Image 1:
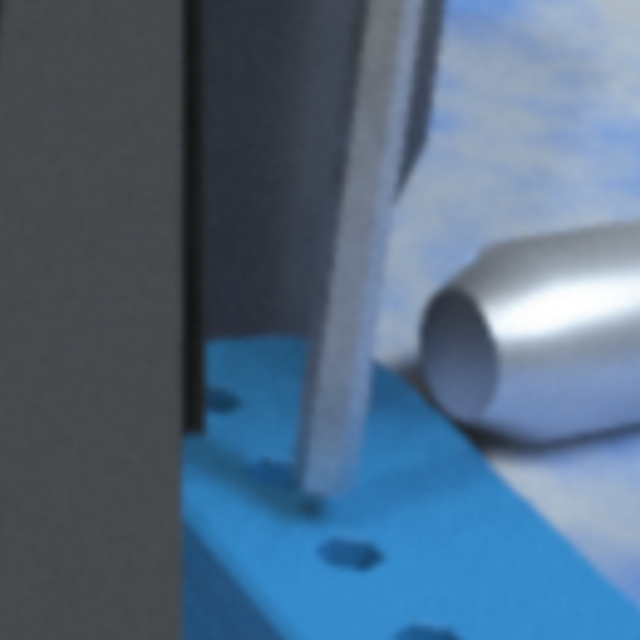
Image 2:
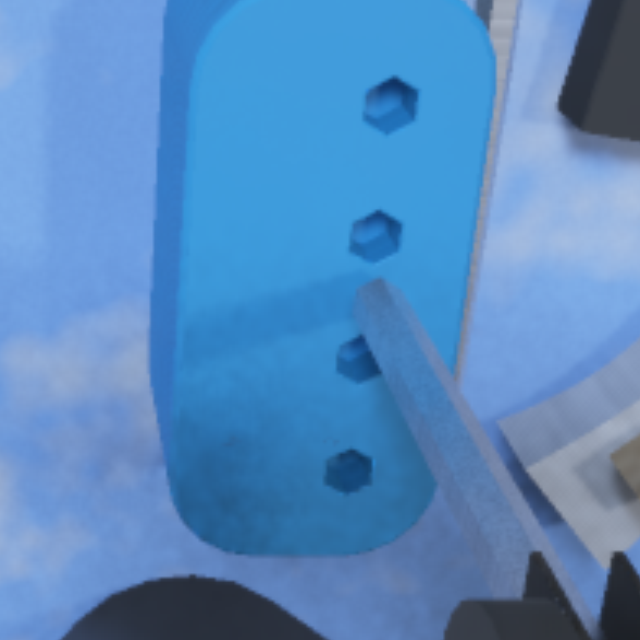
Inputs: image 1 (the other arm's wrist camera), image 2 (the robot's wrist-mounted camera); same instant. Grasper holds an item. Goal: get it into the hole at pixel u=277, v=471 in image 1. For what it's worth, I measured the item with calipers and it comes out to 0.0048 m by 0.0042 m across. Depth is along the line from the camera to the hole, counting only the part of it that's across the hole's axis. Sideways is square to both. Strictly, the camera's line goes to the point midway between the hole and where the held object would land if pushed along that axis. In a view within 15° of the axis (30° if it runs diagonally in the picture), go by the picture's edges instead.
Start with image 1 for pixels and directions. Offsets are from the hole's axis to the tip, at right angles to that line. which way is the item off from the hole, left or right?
right
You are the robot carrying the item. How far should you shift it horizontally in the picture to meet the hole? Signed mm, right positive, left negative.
-3.4 mm
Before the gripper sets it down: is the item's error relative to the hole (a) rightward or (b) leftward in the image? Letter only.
a
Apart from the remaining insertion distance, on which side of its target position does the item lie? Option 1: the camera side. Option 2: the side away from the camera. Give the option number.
1
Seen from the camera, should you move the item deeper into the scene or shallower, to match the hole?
Deeper
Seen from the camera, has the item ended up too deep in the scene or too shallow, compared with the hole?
Too shallow
